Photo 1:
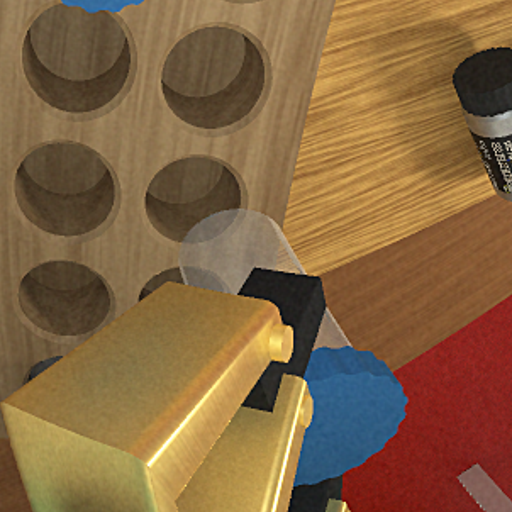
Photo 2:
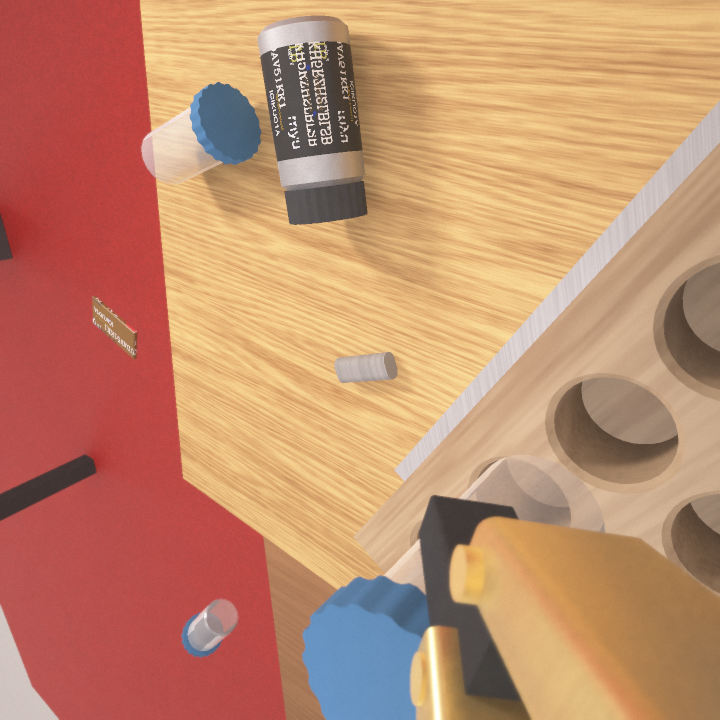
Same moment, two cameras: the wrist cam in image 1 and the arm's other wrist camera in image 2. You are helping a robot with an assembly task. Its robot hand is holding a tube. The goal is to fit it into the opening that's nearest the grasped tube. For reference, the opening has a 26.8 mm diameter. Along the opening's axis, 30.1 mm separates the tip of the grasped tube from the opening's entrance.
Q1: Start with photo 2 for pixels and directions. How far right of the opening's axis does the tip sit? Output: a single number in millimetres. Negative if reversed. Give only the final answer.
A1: -3.0

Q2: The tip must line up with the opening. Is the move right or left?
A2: Right

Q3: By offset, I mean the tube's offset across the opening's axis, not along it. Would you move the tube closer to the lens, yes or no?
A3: Yes

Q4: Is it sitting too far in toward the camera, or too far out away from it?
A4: Too far out away from it

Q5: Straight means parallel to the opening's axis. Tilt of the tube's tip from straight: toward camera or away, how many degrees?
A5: Away, 3°
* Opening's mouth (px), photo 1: (194, 205)
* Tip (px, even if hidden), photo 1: (231, 252)
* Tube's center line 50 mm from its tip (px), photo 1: (320, 428)
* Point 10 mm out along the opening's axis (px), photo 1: (202, 225)
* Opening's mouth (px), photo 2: (610, 434)
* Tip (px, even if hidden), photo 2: (539, 511)
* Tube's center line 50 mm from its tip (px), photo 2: (399, 704)
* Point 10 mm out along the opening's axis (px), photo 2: (597, 454)
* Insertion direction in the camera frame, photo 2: [0.61, -0.33, 0.72]
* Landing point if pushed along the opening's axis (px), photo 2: (586, 443)
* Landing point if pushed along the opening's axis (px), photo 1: (203, 185)

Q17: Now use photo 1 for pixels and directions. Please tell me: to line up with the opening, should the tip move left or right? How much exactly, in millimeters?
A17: Left, 4.1 mm

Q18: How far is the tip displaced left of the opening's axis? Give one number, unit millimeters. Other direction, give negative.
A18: -4.1
